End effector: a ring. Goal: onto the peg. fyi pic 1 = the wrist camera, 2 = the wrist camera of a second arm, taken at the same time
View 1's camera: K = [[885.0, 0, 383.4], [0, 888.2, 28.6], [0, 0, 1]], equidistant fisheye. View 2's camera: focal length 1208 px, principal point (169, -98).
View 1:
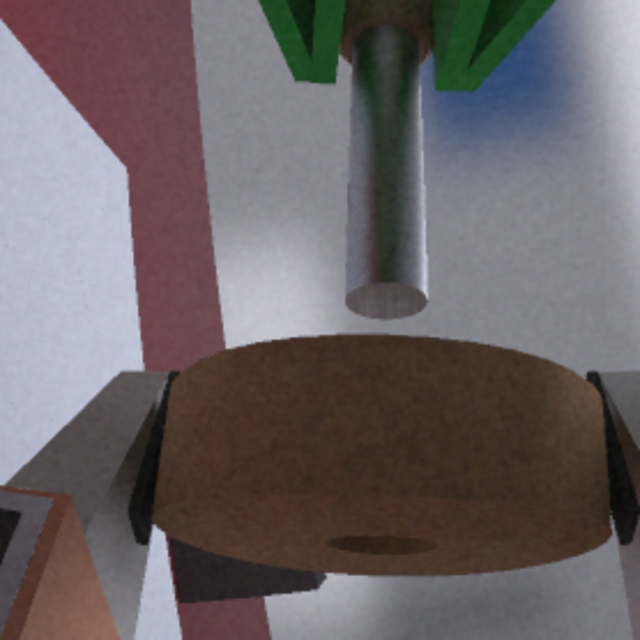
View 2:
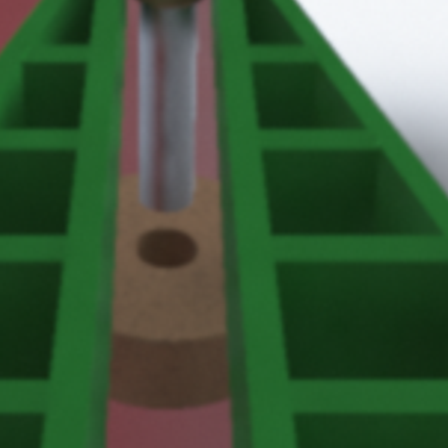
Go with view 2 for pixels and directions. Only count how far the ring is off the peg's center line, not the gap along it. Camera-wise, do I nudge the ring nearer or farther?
nearer
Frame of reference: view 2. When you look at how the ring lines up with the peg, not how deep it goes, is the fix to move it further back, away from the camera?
No
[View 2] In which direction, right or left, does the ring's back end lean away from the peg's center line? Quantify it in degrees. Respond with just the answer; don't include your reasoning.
left, 2°
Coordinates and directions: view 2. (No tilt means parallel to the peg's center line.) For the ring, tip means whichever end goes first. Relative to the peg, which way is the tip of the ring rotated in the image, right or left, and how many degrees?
Right, 2 degrees
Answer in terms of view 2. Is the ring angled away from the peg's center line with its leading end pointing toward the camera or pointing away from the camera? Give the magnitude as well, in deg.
toward, 1°
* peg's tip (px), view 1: (386, 301)
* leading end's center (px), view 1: (385, 417)
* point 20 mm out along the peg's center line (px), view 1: (386, 530)
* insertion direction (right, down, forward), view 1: [0.00, -0.71, 0.70]
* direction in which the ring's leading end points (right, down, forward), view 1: [0.03, -0.73, 0.69]
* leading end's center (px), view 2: (166, 247)
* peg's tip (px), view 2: (166, 196)
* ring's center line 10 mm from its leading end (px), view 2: (163, 306)
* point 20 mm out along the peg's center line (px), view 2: (164, 319)
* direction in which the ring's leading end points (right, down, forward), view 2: [0.04, -0.92, -0.38]
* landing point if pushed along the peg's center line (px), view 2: (167, 187)
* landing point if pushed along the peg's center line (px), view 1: (385, 312)
